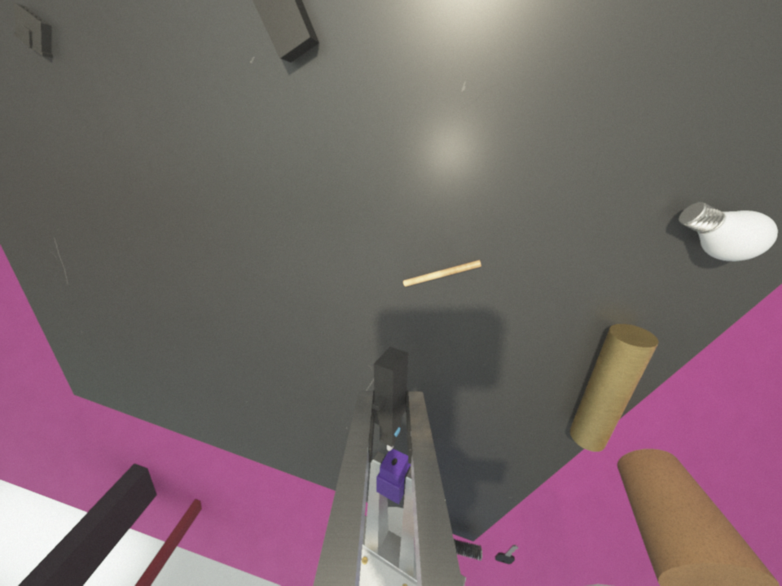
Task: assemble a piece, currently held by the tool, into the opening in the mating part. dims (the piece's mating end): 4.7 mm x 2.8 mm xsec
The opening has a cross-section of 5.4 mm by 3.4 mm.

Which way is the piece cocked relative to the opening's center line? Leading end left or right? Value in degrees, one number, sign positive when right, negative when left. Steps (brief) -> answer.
Leading end at (390, 446)
50 mm back along its center line: (391, 368)
If it were straight, that would be at (391, 368)
The difference has a component of 0.0 px left
At about 2.32 px/mm, that's 0.0 / 2.32 = 0.0 mm
Its tail end leans asin(0.0 / 50) = 0° that way
Answer: 0

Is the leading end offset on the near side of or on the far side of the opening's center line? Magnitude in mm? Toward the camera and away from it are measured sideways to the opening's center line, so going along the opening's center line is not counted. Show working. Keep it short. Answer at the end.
Leading end at (390, 446), opening at (394, 461)
Gap along the axis ≈ 37.1 mm
Pushed straight in, it lands at (389, 491)
Its miss has a component of 30.1 px to the near side
Scale that way ≈ 1.68 px/mm
Offset = 30.1 / 1.68 = 17.9 mm
Answer: near side, 17.9 mm

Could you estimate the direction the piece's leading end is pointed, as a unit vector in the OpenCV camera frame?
[-0.01, 0.90, 0.43]
